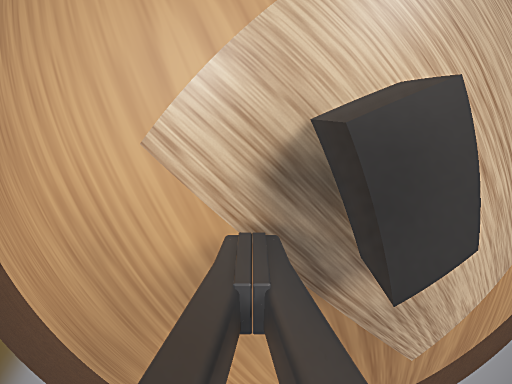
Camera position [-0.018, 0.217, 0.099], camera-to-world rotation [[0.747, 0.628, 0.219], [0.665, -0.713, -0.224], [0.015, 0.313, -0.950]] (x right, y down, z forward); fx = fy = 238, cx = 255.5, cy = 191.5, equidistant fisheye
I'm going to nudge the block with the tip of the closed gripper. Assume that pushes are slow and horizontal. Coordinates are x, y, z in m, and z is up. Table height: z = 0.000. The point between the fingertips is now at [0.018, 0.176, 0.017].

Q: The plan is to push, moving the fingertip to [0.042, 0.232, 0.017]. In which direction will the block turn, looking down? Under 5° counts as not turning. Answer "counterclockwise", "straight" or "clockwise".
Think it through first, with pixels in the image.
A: The push goes from [252, 256] to [385, 196].
In the image, it goes mostly right.
The center of mass is at [408, 187]. Projected to the push's height, it's at [404, 185].
The push's line passes through the center of mass.
Pushing right, through the center of mass, slides it with almost no turn.
Answer: straight
